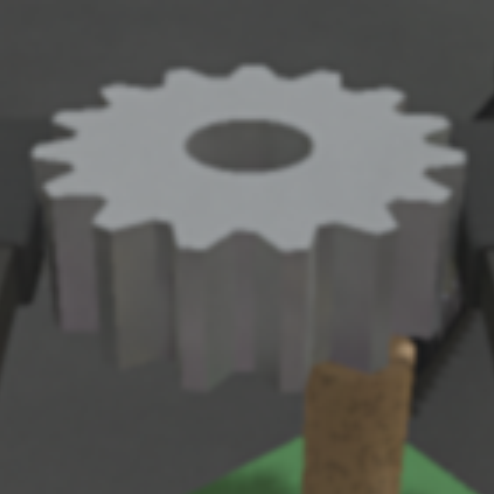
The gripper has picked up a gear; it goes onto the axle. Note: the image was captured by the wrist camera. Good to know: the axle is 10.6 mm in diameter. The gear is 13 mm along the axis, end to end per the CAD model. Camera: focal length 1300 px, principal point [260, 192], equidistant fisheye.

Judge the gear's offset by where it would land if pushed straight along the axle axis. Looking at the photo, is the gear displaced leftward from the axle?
Yes
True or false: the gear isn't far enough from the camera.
True
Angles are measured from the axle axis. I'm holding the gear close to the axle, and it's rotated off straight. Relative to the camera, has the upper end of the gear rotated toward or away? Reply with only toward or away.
away
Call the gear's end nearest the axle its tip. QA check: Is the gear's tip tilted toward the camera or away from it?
The tip is tilted 2° toward the camera.
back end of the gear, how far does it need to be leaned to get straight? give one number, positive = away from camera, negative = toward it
-2°
